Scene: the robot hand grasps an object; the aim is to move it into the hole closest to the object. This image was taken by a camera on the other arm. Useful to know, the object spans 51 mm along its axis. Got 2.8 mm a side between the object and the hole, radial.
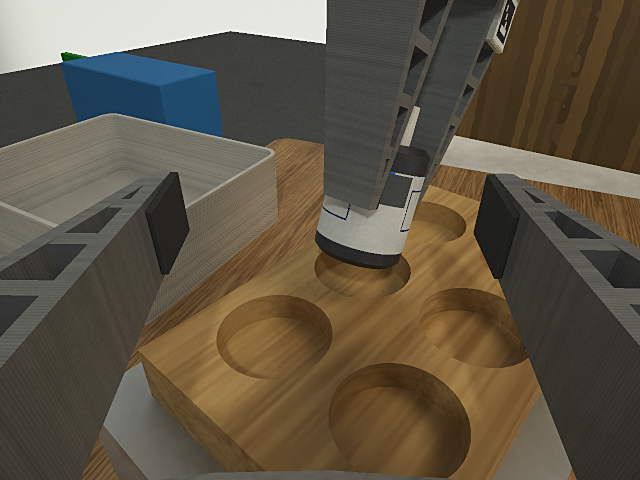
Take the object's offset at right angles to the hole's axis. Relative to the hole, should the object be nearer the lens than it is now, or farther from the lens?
Farther
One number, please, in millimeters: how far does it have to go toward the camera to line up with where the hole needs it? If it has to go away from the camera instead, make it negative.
-7.7 mm
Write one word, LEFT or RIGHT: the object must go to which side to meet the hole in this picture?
RIGHT
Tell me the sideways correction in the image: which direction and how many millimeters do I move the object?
Right, 2.8 mm
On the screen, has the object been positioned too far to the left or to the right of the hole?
It has been positioned too far to the left.
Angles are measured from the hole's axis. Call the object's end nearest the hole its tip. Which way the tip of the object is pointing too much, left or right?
It points too much to the left.
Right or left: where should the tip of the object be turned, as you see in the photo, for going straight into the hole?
right
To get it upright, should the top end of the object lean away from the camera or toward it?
toward
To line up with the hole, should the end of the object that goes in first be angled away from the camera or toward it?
away
